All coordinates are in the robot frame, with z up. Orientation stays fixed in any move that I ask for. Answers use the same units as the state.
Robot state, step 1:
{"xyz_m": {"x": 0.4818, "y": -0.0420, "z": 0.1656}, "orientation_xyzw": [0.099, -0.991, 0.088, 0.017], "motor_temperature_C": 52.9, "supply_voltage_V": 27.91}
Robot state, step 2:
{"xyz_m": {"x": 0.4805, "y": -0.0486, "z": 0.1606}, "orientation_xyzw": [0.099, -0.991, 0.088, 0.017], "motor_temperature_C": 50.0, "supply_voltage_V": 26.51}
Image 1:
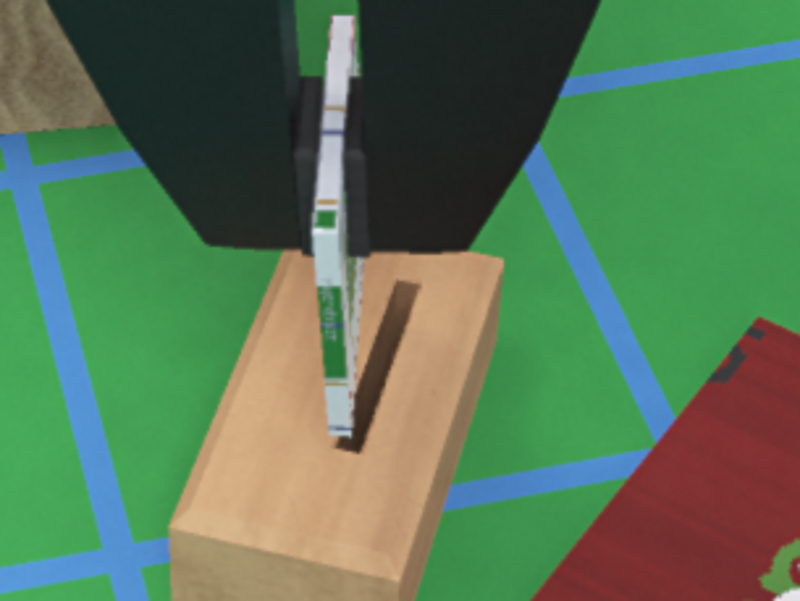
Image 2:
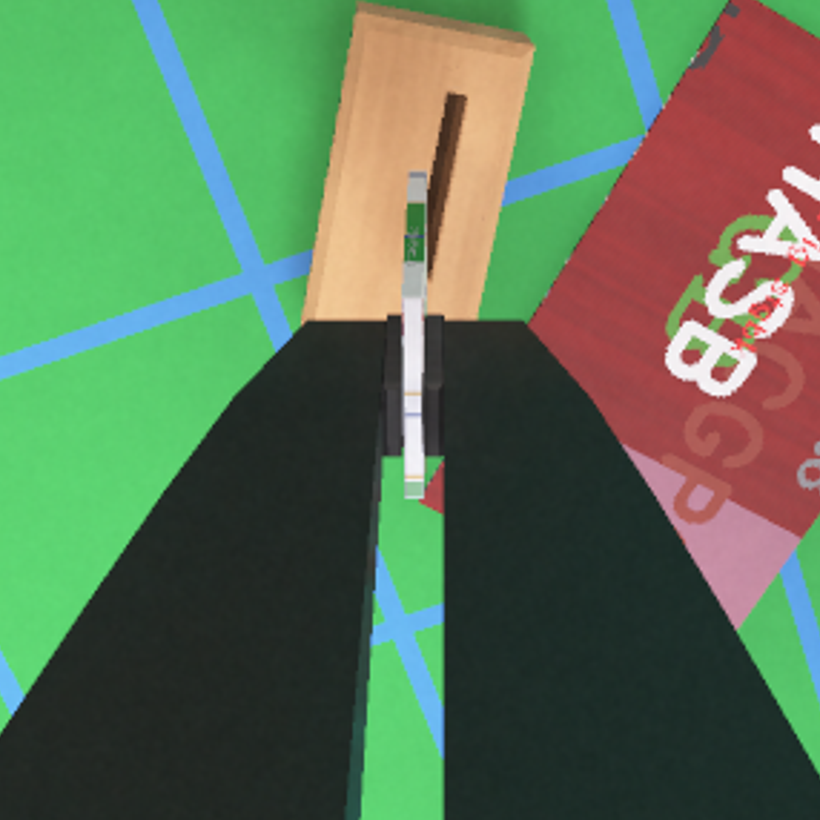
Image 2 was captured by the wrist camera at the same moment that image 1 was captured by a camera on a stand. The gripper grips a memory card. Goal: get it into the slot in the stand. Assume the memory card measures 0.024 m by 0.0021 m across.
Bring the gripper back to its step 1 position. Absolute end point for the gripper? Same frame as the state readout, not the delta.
{"x": 0.4818, "y": -0.0420, "z": 0.1656}
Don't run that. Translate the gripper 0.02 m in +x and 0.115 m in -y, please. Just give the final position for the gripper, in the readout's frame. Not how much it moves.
{"x": 0.5005, "y": -0.1636, "z": 0.1606}
